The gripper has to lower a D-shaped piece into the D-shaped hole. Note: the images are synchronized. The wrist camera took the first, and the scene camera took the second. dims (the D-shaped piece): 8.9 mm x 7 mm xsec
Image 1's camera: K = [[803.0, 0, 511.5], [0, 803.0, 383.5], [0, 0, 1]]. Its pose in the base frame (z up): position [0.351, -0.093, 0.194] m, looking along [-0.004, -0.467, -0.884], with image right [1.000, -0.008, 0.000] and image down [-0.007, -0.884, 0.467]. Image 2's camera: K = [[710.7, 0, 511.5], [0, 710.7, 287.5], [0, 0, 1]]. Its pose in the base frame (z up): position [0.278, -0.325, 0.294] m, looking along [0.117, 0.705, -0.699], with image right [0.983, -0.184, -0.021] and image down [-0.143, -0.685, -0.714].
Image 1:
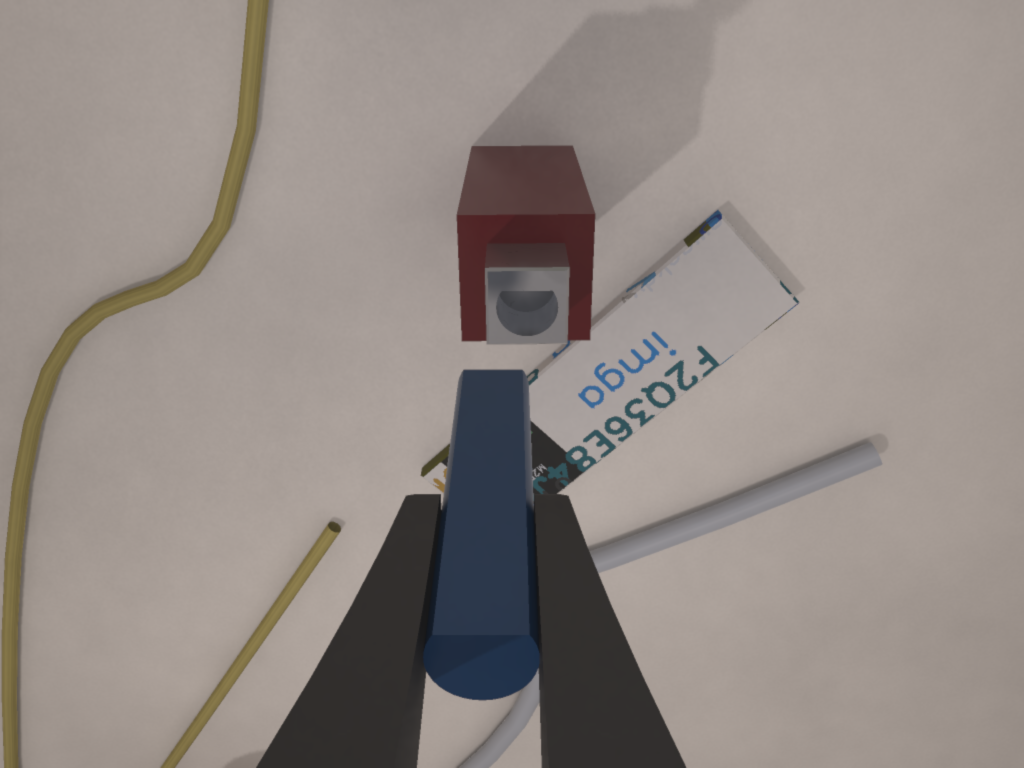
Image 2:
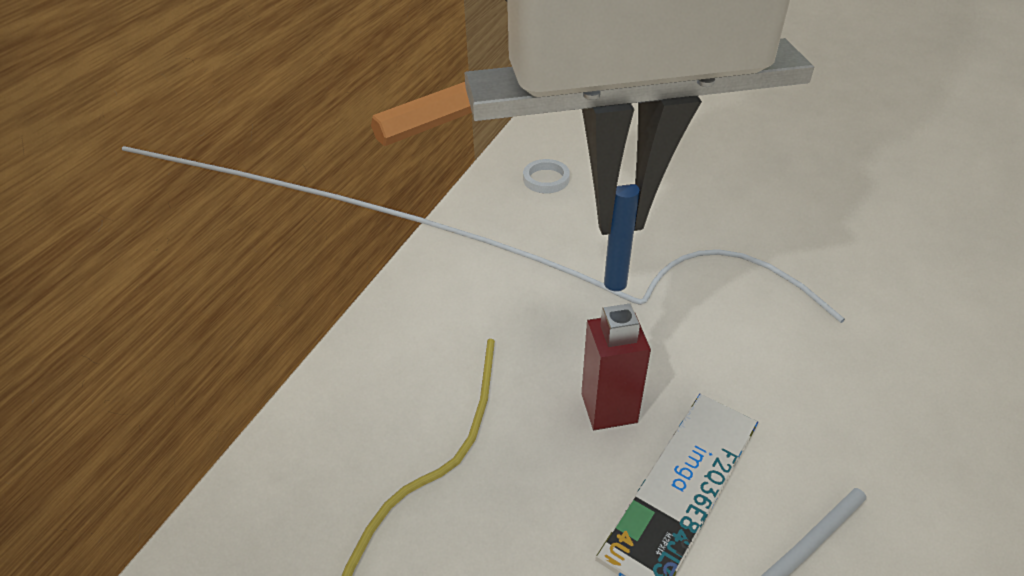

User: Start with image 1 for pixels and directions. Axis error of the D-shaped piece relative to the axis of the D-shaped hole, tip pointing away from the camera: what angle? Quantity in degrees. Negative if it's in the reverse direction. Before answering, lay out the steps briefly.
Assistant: If it were straight, the D-shaped piece would be seen about 28° from end-on
It's seen about 28° from end-on
Its back end leans 28 - 28 = 0°
Final answer: 0

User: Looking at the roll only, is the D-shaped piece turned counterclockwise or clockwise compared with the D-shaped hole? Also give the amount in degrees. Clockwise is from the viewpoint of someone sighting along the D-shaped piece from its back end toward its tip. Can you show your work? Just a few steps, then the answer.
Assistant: Across its tip, its midline runs from (457, 387) to (528, 387)
Matched to the D-shaped hole, that would run from (457, 388) to (528, 387)
So it's rolled about 0°
Final answer: 0°

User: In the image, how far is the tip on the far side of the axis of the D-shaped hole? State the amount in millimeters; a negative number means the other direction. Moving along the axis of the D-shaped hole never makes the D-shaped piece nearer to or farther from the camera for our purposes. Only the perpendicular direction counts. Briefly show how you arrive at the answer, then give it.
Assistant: Image 1: tip at (493, 387), D-shaped hole at (527, 307)
Image 2: tip at (615, 283), D-shaped hole at (620, 315)
Let g be the gap along the axis, d the offset away from image 1's camera, and s the offset to the right in image 1
s ≈ -4.6 mm
In image 1 it looks 9.8 mm out along the axis: 0.38 g + 0.92 d + 0.05 s = 9.8
In image 2 it looks 11.8 mm out along the axis: 0.69 g - 0.67 d + 0.26 s = 11.8
Solving: g = 21.0 mm, d = 2.2 mm
Final answer: 2.2
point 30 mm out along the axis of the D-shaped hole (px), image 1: (531, 408)
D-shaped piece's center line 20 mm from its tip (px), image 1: (489, 479)
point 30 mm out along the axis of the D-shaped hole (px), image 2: (627, 260)
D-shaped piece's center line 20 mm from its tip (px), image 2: (619, 243)
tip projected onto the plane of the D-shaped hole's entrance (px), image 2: (611, 320)
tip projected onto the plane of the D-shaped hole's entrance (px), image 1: (496, 321)

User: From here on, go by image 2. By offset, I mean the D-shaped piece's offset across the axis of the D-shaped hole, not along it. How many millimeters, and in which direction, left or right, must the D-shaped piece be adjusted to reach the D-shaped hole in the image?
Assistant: 3.5 mm, right
